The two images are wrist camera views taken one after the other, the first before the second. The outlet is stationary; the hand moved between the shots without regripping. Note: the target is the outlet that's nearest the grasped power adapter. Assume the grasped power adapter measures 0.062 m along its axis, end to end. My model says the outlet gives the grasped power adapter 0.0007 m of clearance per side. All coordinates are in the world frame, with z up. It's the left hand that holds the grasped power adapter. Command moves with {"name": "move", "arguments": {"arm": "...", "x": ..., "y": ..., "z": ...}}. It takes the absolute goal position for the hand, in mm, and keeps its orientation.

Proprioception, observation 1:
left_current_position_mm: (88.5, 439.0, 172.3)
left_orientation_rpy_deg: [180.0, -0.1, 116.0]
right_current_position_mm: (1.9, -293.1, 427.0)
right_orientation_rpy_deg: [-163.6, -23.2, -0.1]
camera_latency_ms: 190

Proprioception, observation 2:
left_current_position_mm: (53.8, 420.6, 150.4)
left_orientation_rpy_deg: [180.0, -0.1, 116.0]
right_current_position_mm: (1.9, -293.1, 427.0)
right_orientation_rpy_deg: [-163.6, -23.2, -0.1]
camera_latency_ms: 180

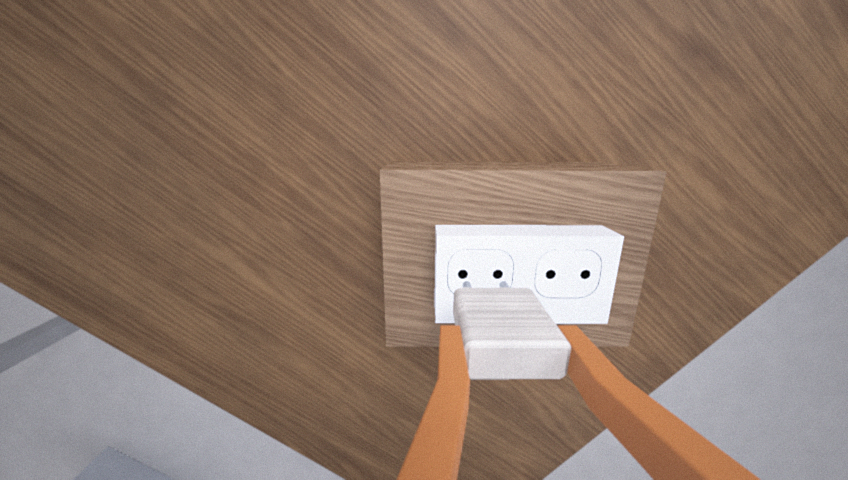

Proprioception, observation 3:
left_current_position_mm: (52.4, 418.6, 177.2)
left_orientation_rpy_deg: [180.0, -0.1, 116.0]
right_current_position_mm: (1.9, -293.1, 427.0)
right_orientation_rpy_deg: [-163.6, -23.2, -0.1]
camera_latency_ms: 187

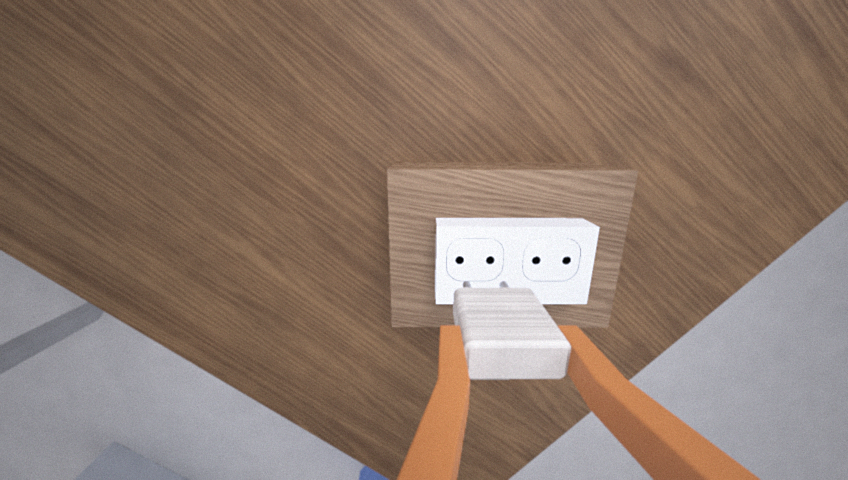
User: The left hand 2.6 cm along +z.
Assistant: {"name": "move", "arguments": {"arm": "left", "x": 52.4, "y": 418.6, "z": 203.2}}
